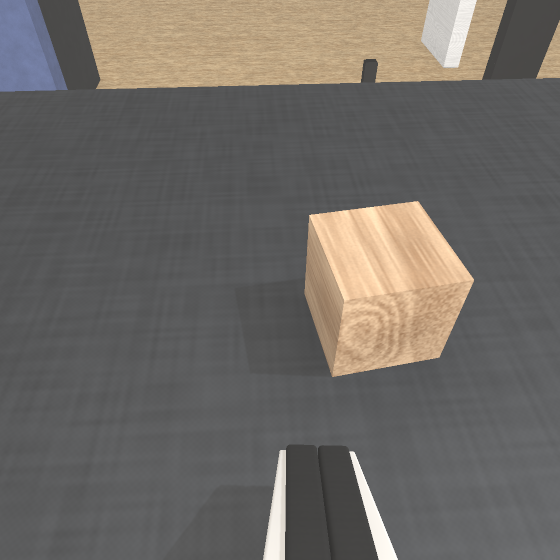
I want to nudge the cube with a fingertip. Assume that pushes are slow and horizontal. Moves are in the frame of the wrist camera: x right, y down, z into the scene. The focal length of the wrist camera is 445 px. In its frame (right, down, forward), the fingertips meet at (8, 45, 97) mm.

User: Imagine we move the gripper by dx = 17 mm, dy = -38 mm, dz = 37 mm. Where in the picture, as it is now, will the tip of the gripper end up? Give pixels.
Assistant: (364, 301)

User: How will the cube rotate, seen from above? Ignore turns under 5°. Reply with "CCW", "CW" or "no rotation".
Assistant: CW

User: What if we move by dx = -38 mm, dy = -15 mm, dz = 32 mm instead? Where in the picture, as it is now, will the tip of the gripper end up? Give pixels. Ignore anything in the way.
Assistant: (176, 380)

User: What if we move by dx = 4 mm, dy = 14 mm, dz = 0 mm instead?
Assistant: (334, 550)

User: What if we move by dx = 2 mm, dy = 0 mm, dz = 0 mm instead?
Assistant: (323, 484)

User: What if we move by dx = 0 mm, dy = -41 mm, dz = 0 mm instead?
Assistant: (316, 295)

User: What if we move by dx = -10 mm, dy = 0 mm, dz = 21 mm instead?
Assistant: (273, 448)
